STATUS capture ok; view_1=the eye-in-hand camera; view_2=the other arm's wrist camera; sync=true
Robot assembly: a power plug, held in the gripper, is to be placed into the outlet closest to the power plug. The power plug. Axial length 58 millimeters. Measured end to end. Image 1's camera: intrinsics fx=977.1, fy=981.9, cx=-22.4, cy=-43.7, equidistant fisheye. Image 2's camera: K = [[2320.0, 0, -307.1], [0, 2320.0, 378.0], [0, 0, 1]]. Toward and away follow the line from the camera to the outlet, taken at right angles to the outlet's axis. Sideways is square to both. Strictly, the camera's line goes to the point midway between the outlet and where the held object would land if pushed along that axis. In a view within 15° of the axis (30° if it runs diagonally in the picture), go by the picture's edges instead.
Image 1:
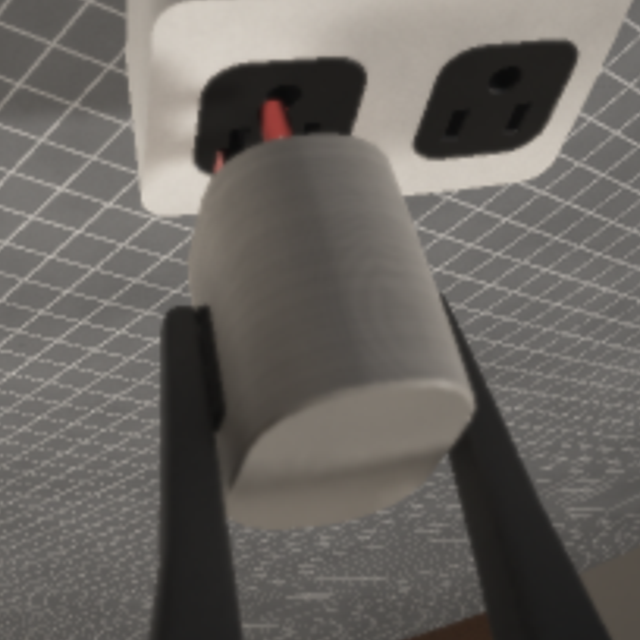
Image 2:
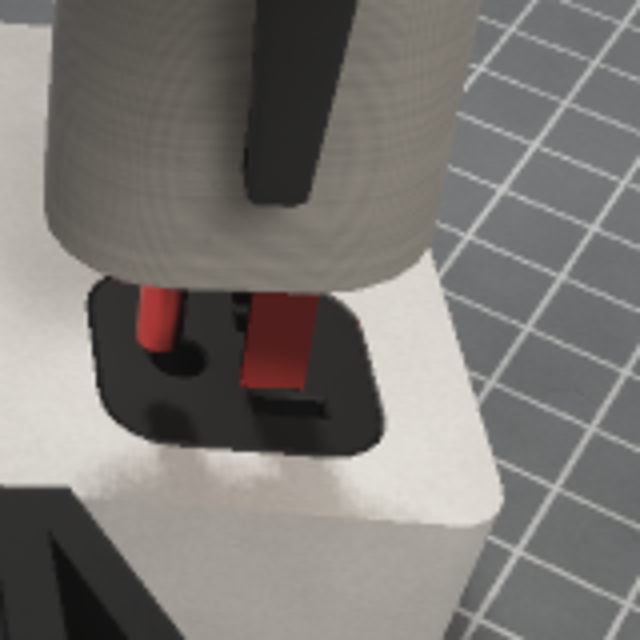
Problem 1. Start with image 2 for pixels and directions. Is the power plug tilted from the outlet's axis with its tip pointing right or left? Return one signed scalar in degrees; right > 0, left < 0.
7

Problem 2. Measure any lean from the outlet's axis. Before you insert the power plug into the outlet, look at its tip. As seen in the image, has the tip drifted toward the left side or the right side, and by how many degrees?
The right side, 7 degrees

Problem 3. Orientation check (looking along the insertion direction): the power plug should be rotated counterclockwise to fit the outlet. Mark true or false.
True

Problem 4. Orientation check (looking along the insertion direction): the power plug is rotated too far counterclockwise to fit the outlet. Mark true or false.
False

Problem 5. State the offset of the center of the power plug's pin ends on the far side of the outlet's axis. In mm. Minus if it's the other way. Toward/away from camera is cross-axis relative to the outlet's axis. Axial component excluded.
-4.9

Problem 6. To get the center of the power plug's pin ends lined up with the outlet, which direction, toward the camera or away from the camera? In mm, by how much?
Away, 4.9 mm
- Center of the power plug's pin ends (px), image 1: [264, 137]
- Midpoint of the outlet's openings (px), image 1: [278, 122]
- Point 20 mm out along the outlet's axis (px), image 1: [301, 221]
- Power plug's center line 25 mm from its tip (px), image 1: [296, 259]
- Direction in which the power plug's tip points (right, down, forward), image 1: [0.03, -0.55, 0.83]
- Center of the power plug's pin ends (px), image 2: [216, 342]
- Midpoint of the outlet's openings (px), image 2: [233, 360]
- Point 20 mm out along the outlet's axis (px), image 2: [278, 214]
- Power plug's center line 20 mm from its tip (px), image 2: [236, 189]
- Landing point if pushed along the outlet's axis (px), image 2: [203, 383]
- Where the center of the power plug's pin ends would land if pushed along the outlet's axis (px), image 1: [257, 109]

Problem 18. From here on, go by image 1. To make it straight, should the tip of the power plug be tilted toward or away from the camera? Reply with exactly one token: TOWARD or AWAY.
TOWARD

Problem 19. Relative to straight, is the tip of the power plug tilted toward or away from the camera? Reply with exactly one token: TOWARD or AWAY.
AWAY
